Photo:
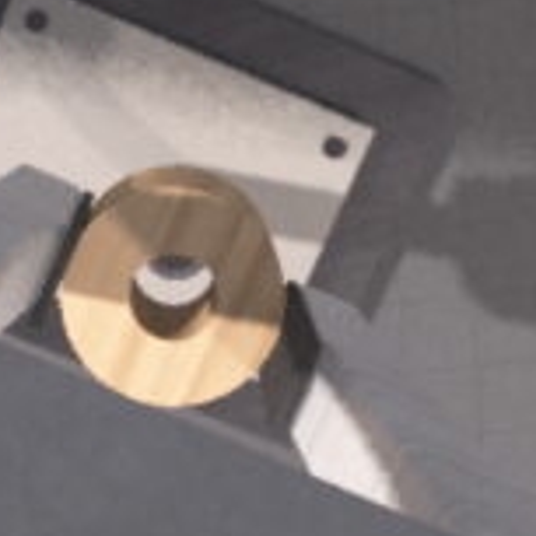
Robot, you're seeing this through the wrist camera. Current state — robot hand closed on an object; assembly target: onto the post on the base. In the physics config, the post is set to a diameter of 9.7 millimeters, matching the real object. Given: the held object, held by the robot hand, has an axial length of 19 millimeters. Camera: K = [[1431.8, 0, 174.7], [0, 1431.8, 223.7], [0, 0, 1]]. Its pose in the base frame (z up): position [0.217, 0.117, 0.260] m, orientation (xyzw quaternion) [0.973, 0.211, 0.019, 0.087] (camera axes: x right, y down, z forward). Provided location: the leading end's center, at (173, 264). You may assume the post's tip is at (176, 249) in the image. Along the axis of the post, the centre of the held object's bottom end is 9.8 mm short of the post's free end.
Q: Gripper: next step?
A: It's lined up and straight, so slide it straight on.
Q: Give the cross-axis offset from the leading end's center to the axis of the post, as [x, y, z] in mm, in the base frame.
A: [0.2, 0.2, 0.0]
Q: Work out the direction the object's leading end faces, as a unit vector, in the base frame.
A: [0.00, 0.00, -1.00]
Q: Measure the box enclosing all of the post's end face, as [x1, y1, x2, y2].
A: [153, 226, 199, 272]
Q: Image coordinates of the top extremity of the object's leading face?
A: (173, 165)
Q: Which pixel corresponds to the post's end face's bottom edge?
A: (176, 272)
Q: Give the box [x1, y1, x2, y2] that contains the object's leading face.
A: [73, 165, 274, 362]
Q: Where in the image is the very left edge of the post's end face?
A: (153, 249)
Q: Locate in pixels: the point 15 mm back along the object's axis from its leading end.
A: (173, 291)
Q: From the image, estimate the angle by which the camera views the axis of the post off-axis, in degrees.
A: 11°
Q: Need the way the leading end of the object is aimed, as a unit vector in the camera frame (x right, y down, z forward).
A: [0.00, -0.18, 0.98]
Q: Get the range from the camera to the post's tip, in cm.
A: 19.6 cm
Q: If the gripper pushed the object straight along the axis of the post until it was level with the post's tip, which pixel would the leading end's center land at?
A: (173, 250)
